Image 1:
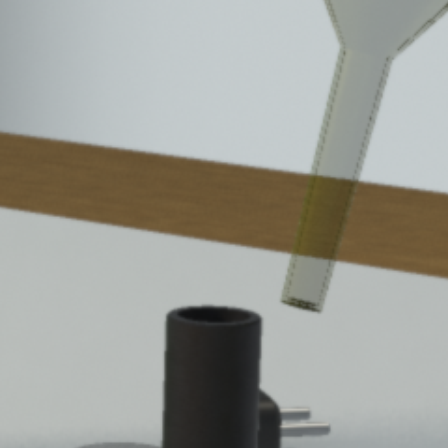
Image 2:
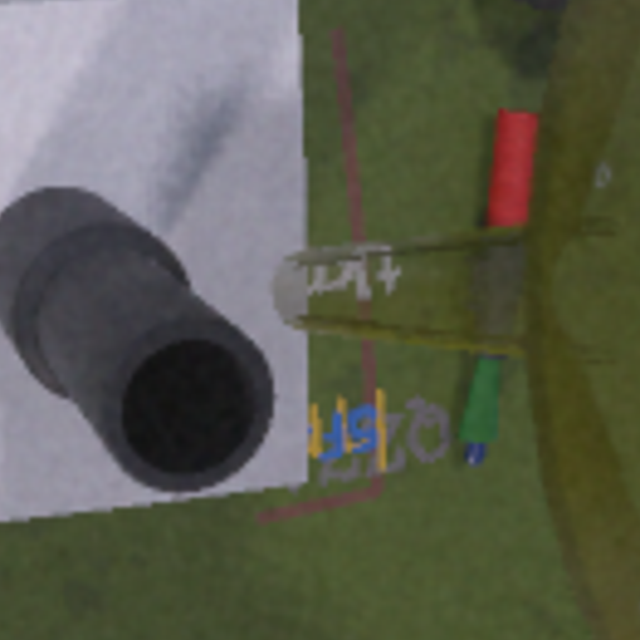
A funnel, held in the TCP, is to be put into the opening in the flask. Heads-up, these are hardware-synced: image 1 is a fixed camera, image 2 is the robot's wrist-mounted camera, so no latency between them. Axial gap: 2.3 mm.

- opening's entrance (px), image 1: [214, 315]
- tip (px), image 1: [300, 306]
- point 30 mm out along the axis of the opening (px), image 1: [220, 139]
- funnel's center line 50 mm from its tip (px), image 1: [375, 19]
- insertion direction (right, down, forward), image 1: [-0.04, 0.98, 0.19]
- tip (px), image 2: [309, 290]
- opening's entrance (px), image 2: [189, 408]
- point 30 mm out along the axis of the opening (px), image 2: [303, 533]
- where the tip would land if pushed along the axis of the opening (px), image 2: [300, 284]
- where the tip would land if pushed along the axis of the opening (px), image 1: [300, 319]
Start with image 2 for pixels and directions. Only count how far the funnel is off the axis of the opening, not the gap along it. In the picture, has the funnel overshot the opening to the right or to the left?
It has overshot to the right.
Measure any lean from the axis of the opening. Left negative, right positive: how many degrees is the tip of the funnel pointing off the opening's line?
-4°
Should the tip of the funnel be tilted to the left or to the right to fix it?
The tip should be tilted to the right.
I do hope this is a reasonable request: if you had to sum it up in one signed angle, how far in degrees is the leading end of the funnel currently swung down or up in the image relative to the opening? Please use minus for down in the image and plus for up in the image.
-13°
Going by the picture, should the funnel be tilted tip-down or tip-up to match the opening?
tip-up
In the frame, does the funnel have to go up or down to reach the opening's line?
It has to go down in the frame.
